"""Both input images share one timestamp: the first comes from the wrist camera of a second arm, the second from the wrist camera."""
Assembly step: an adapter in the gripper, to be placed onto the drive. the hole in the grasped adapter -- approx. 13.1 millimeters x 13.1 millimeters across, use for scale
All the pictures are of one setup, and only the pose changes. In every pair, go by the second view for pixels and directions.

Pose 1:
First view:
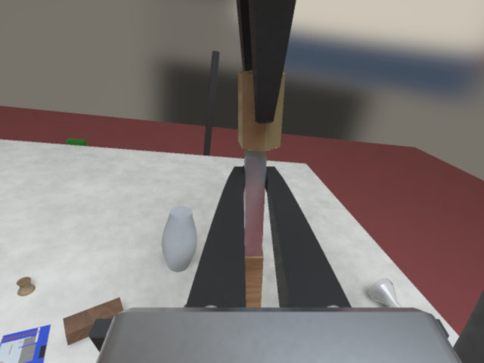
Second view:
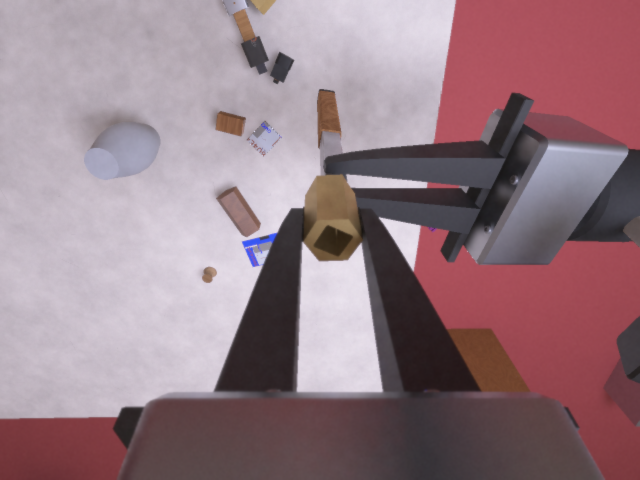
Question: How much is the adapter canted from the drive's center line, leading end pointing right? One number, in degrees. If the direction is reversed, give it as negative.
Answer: 0
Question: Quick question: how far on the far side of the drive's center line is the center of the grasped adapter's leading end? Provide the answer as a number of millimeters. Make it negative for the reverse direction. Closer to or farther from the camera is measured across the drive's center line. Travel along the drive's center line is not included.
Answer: -2.8
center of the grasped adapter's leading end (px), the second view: (329, 194)

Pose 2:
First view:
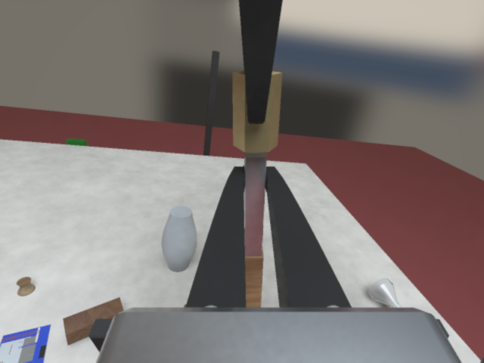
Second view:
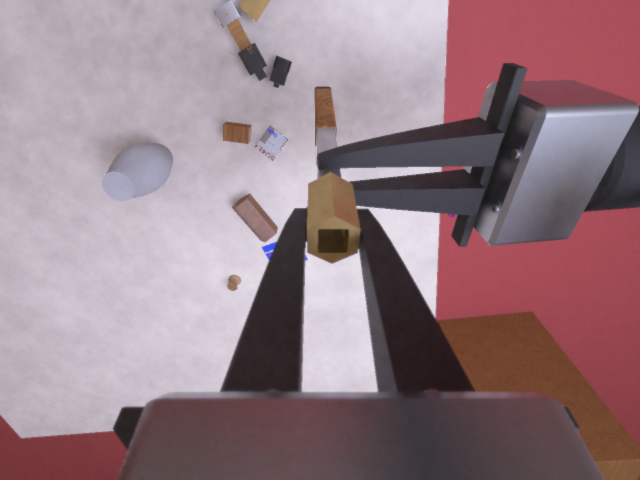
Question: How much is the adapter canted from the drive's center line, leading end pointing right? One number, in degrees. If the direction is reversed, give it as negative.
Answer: 0
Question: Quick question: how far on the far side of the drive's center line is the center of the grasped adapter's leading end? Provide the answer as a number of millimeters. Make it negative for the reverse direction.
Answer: 0.0
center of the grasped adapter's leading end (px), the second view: (329, 194)

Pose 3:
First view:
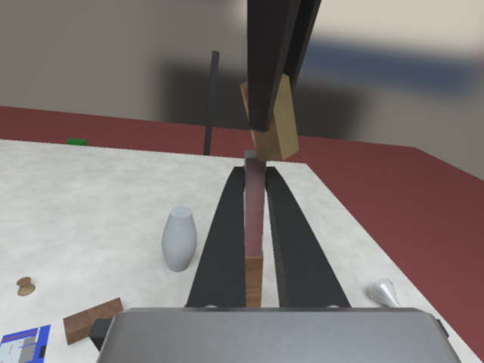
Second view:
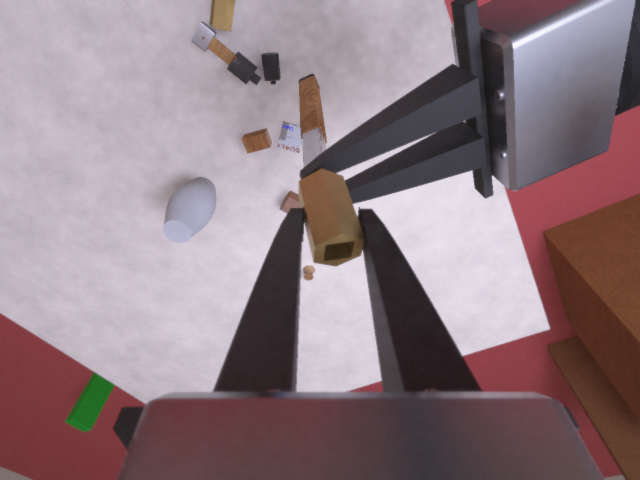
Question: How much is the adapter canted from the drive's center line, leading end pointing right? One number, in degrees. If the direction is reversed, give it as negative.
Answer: -8
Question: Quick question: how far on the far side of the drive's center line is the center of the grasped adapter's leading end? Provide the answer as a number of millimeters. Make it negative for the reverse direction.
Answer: -12.9
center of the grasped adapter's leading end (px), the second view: (320, 187)

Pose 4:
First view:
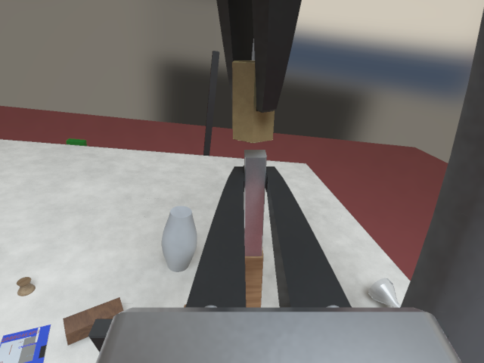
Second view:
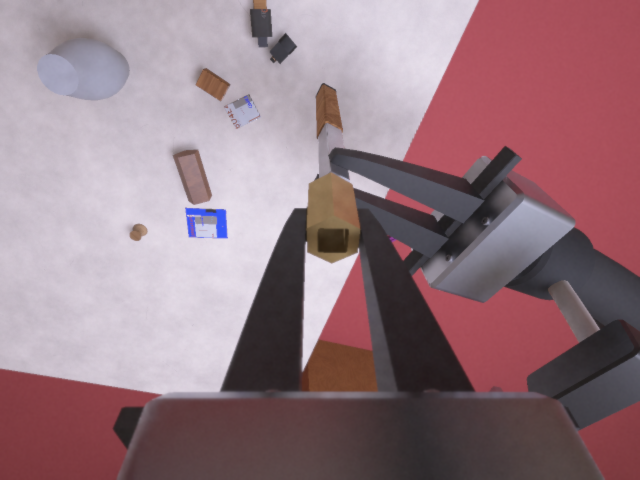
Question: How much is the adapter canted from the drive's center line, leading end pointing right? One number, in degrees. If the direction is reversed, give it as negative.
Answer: 0
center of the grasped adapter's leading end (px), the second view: (330, 194)

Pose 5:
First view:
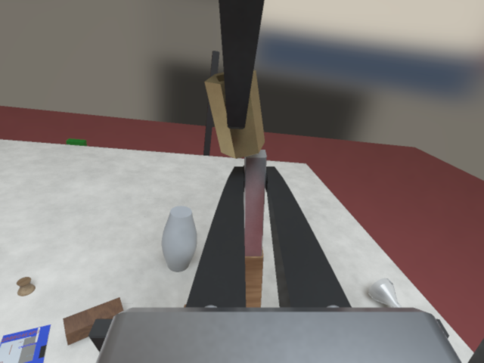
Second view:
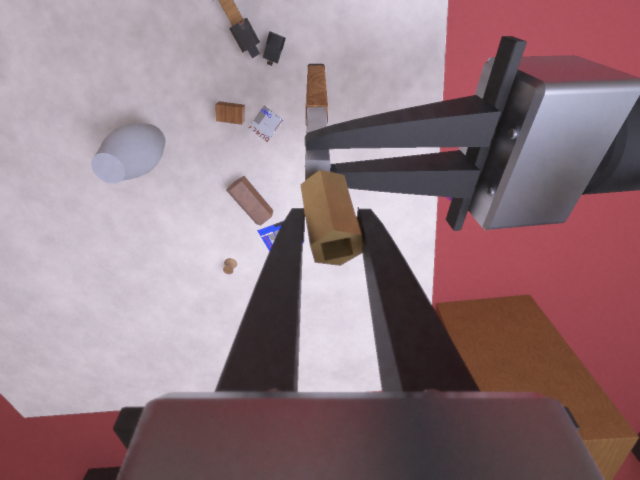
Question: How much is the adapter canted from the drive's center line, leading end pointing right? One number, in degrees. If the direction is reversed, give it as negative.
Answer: -7
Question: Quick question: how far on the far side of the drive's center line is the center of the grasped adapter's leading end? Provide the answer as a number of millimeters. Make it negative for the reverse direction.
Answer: +7.3
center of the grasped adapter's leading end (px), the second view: (323, 188)
